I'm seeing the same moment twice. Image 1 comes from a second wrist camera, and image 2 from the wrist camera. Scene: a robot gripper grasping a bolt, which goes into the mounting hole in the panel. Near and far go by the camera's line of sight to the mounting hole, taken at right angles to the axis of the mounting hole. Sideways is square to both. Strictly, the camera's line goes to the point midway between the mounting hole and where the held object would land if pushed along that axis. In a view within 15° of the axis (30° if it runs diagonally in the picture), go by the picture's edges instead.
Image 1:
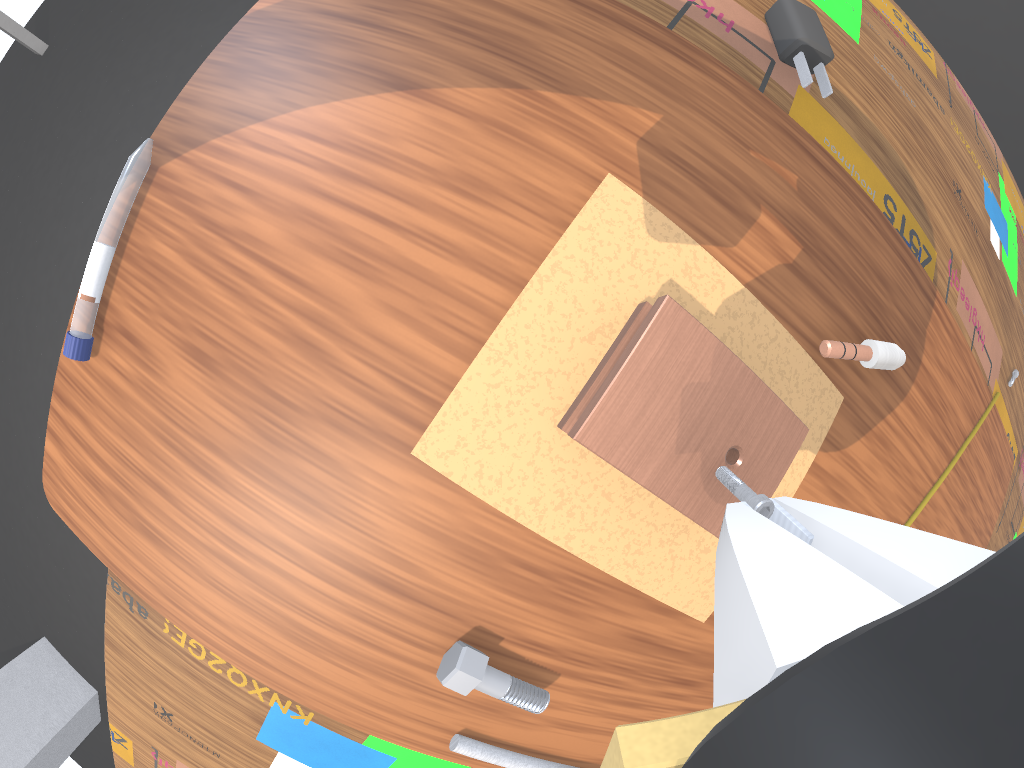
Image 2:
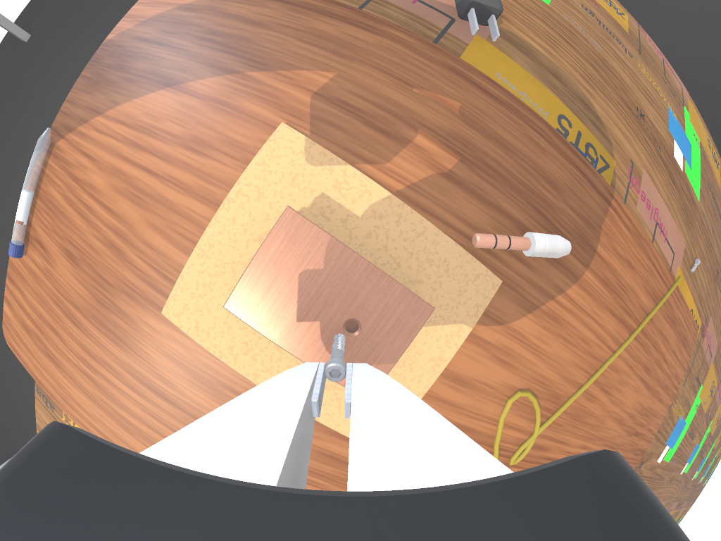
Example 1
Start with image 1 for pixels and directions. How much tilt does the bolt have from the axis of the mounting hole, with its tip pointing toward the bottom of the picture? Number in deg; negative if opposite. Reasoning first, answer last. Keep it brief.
Tip at [721, 472]
20 mm back along its center line: [759, 507]
If it were straight, that would be at [767, 493]
The difference has a component of 16.3 px toward the bottom of the picture
At about 4.44 px/mm, that's 16.3 / 4.44 = 3.7 mm
Its rear end leans asin(3.7 / 20) = 11° that way, so its tip points toward the top of the picture
Final answer: -11
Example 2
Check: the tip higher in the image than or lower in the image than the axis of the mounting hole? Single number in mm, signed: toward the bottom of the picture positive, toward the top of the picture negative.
+5.1
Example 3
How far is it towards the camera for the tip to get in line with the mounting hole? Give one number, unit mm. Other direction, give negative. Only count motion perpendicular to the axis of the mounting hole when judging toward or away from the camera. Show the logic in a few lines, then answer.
Image 1: tip at [721, 472], mounting hole at [734, 457]
Image 2: tip at [339, 338], mounting hole at [352, 327]
Let g be the gap along the axis, d the offset away from image 1's camera, and s the offset downward in image 1
s ≈ 5.1 mm
In image 1 it looks -1.9 mm out along the axis: 0.62 g + 0.79 d - 0.03 s = -1.9
In image 2 it looks -5.1 mm across the axis (right is positive): 0.81 d - 0.58 s = -5.1
Solving: g = 0.6 mm, d = -2.6 mm
Final answer: -2.6
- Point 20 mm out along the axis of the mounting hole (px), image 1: [781, 475]
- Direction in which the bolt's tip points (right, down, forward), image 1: [0.00, -0.23, 0.97]
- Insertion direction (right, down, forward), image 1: [-0.08, -0.07, 0.99]
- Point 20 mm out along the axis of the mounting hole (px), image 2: [356, 345]
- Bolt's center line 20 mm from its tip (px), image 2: [335, 369]
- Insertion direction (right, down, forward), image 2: [-0.08, -0.07, 0.99]
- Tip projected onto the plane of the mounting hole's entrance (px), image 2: [339, 337]
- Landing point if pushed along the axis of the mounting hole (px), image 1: [720, 471]
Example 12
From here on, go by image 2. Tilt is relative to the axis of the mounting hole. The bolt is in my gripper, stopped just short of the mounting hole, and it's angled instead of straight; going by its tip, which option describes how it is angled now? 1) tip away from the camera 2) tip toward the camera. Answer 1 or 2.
2
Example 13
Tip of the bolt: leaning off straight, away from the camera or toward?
Toward
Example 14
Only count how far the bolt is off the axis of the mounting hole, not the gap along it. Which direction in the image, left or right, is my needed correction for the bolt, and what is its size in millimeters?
Right, 4.8 mm
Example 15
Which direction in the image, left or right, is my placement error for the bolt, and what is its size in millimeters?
Left, 4.8 mm
